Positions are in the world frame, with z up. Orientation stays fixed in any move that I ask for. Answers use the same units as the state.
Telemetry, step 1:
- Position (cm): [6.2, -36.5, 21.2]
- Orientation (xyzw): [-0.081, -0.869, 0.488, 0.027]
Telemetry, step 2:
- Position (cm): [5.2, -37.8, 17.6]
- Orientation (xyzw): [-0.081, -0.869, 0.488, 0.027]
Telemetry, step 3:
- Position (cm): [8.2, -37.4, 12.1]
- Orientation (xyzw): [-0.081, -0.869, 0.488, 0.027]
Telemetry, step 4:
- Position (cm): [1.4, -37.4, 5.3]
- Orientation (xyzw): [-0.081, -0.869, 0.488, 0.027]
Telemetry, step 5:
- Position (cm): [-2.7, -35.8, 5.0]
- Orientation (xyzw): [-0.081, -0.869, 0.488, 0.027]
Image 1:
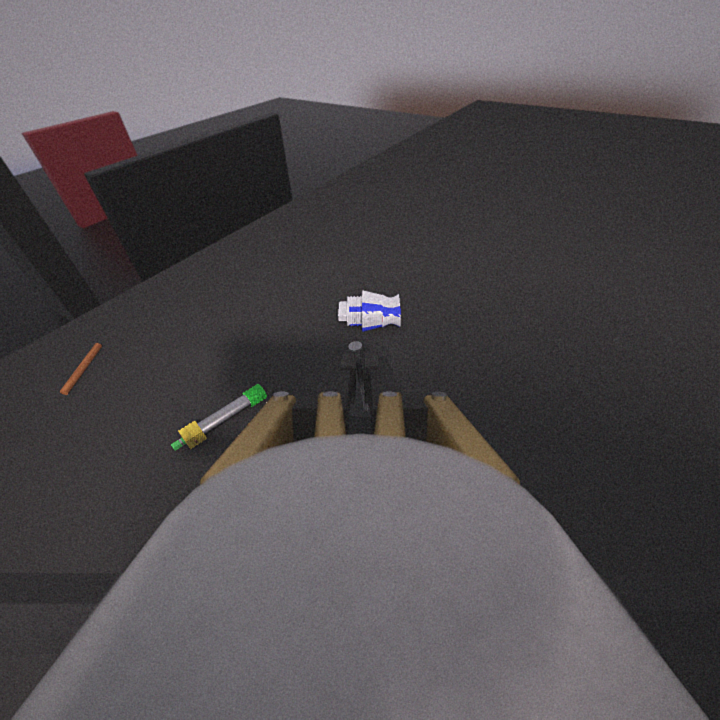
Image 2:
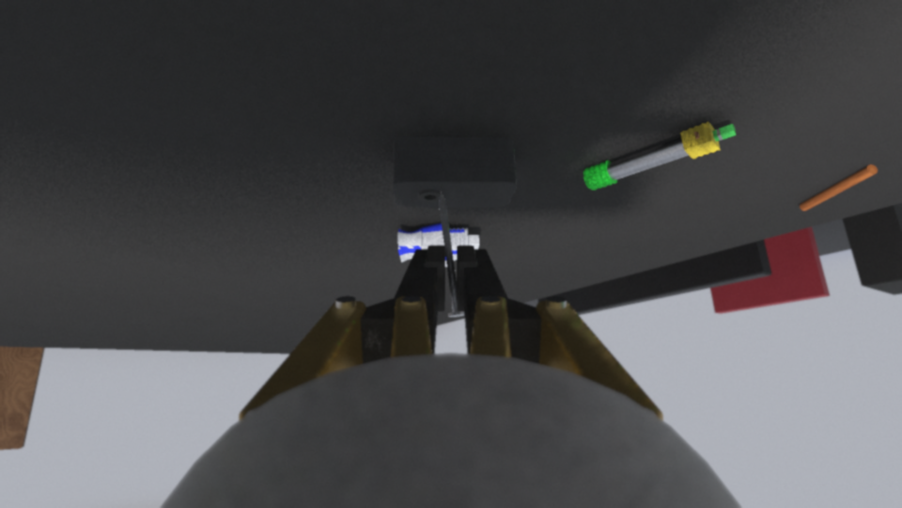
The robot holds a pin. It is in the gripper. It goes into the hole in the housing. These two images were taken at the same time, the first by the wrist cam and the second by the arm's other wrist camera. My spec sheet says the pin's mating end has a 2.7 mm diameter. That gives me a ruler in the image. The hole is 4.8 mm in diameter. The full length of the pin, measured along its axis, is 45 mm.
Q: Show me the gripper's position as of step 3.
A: [8.2, -37.4, 12.1]
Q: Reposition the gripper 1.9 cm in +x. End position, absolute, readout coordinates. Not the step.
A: [-0.8, -35.8, 5.0]
